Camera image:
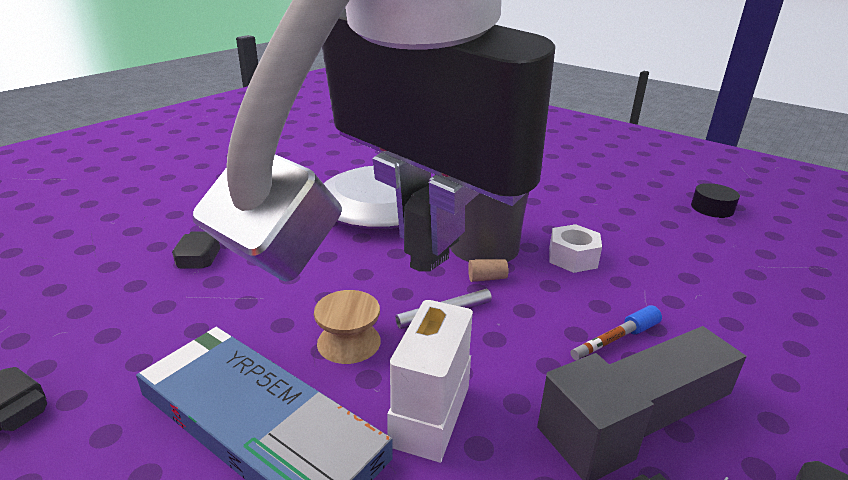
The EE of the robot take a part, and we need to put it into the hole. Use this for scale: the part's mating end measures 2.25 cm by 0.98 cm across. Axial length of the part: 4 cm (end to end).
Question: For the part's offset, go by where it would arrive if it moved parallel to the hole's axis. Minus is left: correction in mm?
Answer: 1.3 mm

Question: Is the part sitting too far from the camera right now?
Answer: Yes

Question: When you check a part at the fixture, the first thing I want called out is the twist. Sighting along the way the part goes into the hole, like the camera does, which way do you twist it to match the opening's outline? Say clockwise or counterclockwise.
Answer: counterclockwise

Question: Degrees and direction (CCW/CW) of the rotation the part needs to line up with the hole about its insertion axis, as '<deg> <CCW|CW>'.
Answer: 20 CCW
